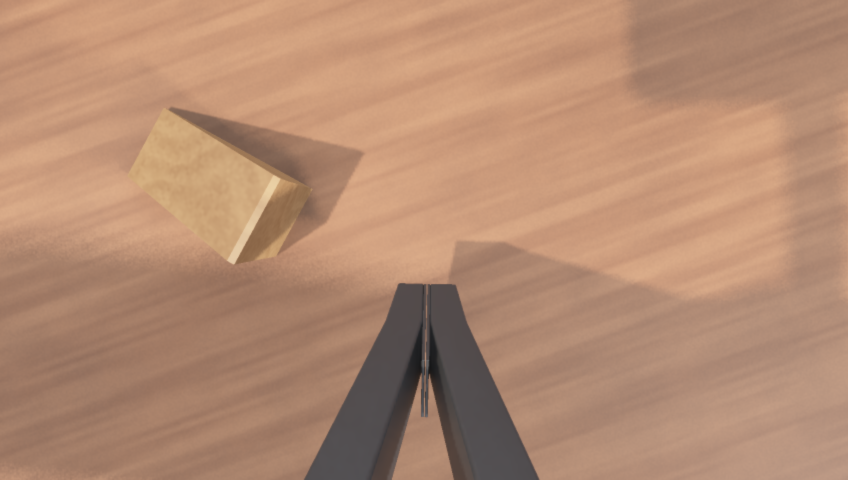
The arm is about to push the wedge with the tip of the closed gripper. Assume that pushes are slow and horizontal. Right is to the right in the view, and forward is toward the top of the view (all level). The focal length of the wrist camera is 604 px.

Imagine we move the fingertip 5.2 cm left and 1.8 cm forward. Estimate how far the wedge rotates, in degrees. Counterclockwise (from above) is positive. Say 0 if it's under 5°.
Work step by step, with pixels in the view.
The push goes from (426, 309) to (227, 242).
In the view, it goes mostly left.
The center of mass is at (228, 191). Projected to the push's height, it's at (200, 187).
The push's line passes below the center of mass.
Pushing left, below the center of mass, turns it clockwise.
Answer: -15

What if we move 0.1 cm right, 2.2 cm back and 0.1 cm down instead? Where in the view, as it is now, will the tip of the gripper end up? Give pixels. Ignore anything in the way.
(429, 392)

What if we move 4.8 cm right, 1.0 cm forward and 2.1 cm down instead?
(587, 265)
